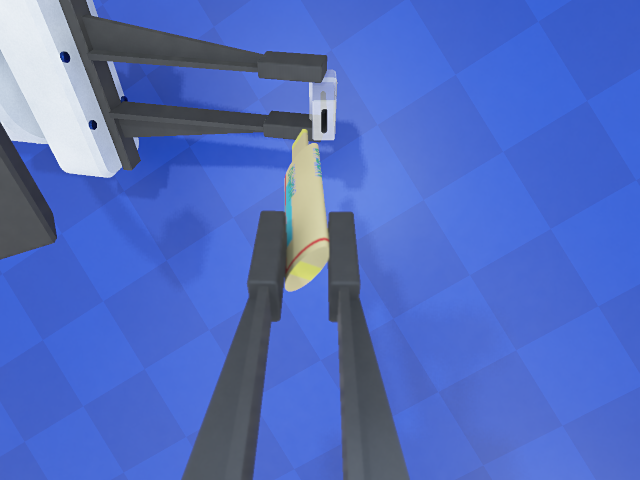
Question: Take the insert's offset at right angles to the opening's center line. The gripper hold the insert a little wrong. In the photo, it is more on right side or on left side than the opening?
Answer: Left side

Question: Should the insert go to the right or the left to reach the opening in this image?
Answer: The right

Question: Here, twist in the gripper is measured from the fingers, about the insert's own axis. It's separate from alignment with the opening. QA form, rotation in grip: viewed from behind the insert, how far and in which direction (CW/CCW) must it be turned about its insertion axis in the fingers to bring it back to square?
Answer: 31° CCW

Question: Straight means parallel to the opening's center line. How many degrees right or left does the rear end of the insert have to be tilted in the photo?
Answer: 3° left.

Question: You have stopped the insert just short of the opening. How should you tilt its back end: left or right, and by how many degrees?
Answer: Left, 3°

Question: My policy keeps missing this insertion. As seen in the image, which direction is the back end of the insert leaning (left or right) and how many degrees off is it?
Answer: Right, 3 degrees

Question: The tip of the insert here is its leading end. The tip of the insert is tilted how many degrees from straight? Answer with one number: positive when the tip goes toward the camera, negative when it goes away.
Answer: +3°

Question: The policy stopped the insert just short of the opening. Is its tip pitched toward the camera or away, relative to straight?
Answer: Its tip is pitched toward the camera.

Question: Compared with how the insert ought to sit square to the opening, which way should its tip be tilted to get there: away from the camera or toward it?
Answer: Away from the camera

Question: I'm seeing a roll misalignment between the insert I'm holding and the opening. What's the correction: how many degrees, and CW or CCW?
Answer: 31° CCW
